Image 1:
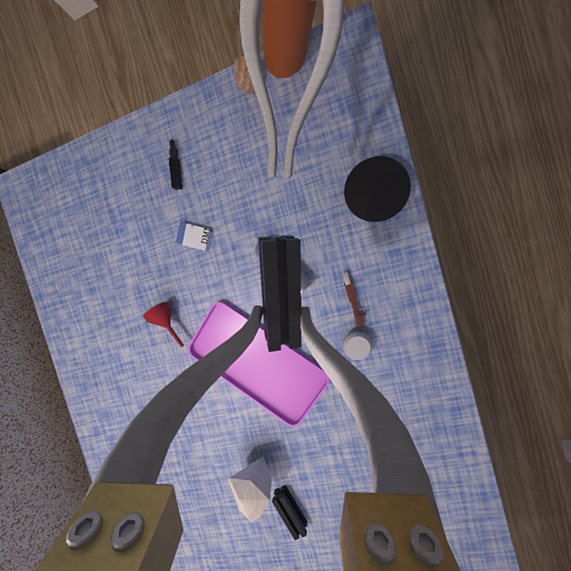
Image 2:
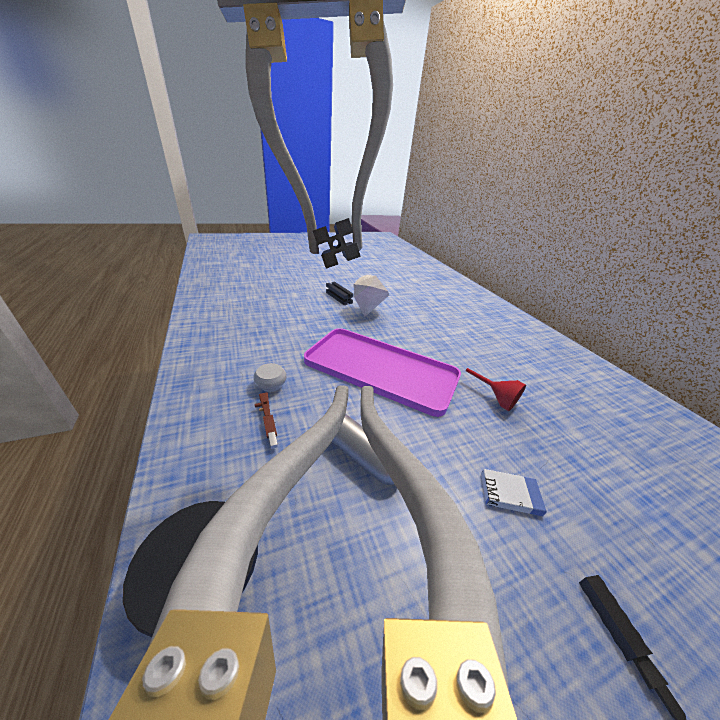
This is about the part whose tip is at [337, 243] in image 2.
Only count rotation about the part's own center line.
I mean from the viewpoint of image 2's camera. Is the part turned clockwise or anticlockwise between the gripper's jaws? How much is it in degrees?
14° anticlockwise

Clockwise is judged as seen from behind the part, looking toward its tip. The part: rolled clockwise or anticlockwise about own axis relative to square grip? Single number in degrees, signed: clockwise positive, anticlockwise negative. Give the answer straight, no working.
14

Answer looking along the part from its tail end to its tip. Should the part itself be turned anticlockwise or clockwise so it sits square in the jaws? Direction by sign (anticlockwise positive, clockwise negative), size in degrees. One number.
14
